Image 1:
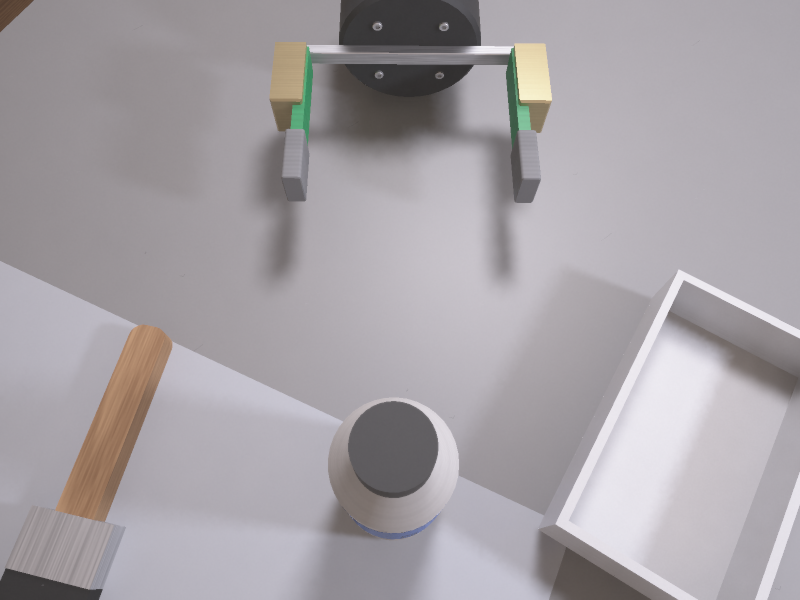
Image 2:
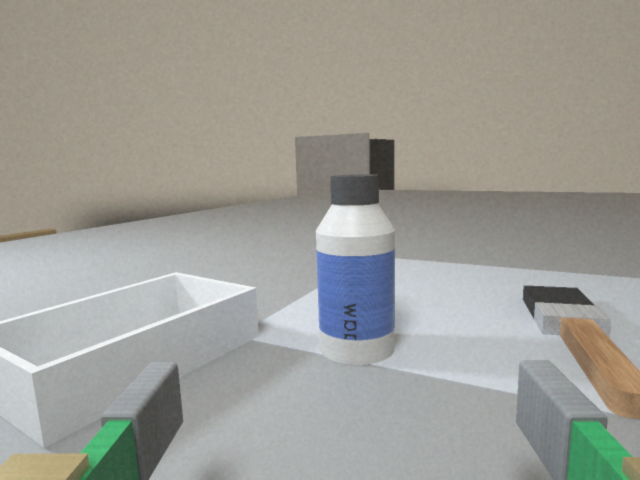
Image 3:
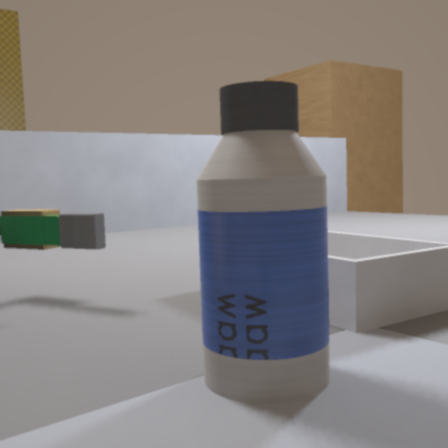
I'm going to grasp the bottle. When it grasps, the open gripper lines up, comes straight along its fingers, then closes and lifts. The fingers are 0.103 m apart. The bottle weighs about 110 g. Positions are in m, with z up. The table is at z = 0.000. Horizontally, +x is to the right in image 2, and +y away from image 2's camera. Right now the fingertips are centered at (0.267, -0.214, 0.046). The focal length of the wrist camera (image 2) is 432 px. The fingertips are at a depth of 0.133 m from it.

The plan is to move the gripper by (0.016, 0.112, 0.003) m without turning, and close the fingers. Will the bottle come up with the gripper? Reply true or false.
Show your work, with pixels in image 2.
Open fingertips: (271, 282) and (456, 280)
Their height above the table: 0.049 m
Way in: clear.
The fingers overlap it by 0.004 m from their tips.
They meet a corner or a slope.
That's too steep for friction to hold.
Answer: false

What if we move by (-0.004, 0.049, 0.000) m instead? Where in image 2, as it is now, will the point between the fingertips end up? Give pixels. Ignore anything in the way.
(329, 330)

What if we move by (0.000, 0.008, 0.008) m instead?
(343, 356)

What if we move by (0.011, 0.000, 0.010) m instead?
(382, 362)

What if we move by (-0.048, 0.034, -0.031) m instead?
(220, 421)

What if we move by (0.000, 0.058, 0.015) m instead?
(337, 288)

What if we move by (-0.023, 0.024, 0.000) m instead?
(278, 358)
